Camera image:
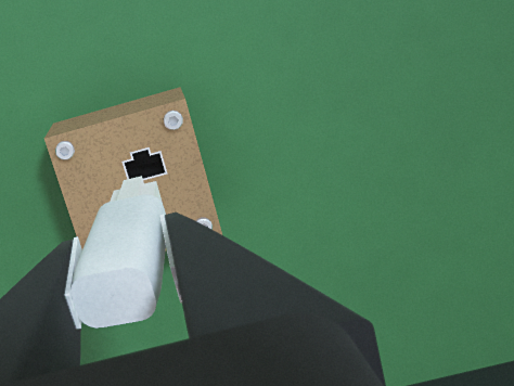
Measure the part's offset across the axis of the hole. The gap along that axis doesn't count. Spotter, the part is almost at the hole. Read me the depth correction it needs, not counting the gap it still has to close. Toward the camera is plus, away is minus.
-3 mm
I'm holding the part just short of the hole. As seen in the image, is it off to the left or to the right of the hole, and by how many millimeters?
To the left, 2 mm
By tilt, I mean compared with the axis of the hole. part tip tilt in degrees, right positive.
5
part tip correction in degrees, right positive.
-5
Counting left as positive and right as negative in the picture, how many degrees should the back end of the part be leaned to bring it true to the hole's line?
-5°
